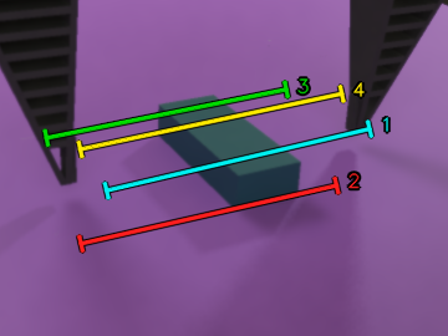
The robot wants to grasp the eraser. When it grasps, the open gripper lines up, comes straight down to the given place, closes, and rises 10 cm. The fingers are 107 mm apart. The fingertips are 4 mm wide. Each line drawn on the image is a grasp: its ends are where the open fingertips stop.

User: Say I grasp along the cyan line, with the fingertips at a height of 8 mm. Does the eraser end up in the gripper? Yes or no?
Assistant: Yes
